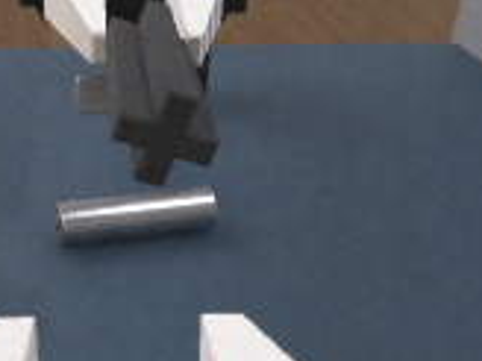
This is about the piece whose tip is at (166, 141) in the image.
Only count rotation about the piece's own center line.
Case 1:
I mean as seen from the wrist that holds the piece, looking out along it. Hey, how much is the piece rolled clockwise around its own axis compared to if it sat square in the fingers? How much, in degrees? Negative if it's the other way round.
-16
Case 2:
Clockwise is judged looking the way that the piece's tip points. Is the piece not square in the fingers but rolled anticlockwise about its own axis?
yes
